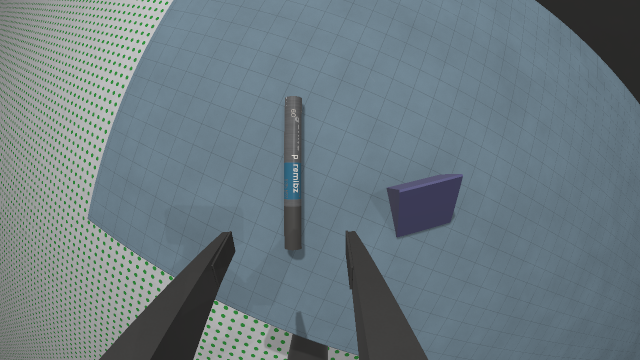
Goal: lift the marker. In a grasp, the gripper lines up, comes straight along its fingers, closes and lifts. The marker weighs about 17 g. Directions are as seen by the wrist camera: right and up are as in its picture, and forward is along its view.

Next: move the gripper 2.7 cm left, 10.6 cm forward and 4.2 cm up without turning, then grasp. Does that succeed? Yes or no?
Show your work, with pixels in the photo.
Open fingertips: (239, 172) and (305, 170)
Their height above the table: 0.6 cm
Way in: clear.
The fingers overlap it by 1.3 cm from their tips.
Width at the pads: 1.5 cm
Once gripped, the pads press on it head-on.
Weight: about 17 g
Center of mass: (292, 173)
The pads can hold that.
Answer: Yes

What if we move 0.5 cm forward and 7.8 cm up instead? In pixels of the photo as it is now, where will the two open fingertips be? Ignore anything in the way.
(236, 106) and (344, 100)

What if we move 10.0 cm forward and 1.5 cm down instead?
(266, 233) and (335, 232)

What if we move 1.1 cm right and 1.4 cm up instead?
(252, 217) and (366, 215)

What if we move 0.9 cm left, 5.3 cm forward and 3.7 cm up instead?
(242, 176) and (326, 174)
